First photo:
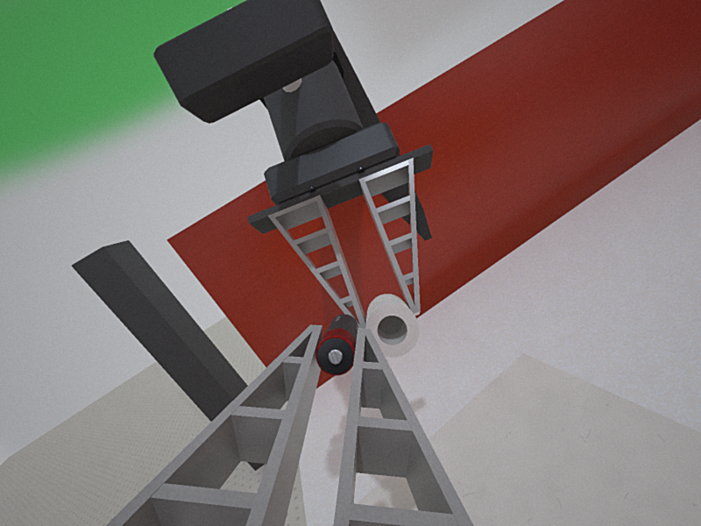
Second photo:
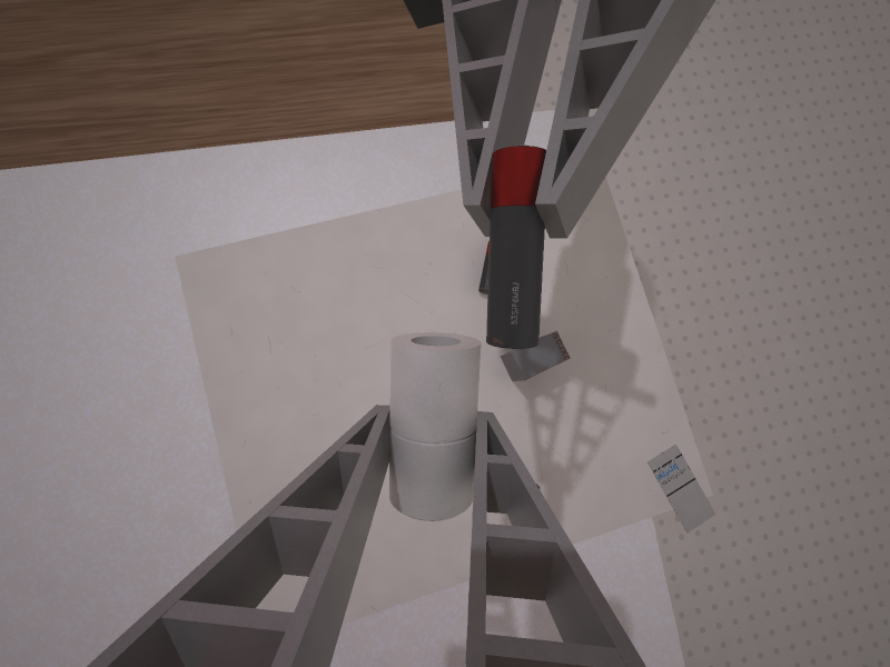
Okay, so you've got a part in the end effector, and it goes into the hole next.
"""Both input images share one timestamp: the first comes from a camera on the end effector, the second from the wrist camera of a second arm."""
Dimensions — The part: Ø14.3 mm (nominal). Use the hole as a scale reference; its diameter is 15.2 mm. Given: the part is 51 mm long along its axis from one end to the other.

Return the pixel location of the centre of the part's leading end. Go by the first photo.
[344, 327]
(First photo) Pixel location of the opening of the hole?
[392, 330]
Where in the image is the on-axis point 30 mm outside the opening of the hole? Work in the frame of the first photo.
[396, 345]
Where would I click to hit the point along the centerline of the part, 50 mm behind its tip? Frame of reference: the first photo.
[335, 356]
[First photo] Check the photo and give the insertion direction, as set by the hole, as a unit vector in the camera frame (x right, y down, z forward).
[0.07, 0.00, 1.00]
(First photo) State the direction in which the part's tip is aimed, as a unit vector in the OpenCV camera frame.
[0.04, 0.00, 1.00]
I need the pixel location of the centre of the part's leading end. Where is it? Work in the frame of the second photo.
[512, 344]
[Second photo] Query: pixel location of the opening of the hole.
[436, 340]
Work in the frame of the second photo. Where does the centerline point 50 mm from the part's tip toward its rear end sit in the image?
[520, 152]
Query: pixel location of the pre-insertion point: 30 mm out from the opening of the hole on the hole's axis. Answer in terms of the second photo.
[439, 240]
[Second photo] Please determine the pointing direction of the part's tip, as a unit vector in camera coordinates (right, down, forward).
[-0.01, 0.99, 0.17]
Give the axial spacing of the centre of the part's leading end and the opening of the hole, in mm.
2 mm
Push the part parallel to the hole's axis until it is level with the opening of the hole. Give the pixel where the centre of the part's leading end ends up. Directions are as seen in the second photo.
[511, 351]
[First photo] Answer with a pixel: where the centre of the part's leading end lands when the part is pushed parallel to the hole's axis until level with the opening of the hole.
[344, 327]
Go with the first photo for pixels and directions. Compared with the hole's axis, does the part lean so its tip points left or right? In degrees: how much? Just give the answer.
left, 1°
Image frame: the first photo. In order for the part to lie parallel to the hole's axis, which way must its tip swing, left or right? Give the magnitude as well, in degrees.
right, 1°
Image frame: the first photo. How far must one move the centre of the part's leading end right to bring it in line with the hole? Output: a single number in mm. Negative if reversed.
24
